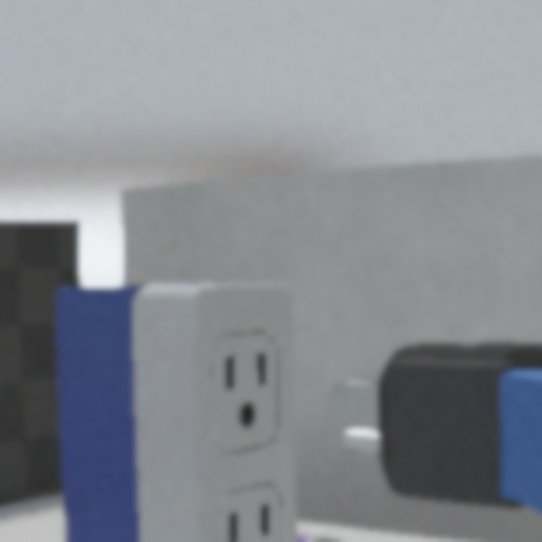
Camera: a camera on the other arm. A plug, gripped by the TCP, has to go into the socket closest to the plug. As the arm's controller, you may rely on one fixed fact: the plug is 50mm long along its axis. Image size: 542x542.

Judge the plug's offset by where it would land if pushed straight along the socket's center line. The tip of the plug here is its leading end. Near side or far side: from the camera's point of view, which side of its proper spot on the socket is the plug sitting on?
Near side
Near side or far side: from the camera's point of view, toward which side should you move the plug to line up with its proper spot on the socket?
Far side
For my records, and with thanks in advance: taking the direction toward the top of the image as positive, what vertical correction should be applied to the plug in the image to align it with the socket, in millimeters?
+4 mm
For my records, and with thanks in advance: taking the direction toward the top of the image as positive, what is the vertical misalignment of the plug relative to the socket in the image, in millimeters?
-4 mm
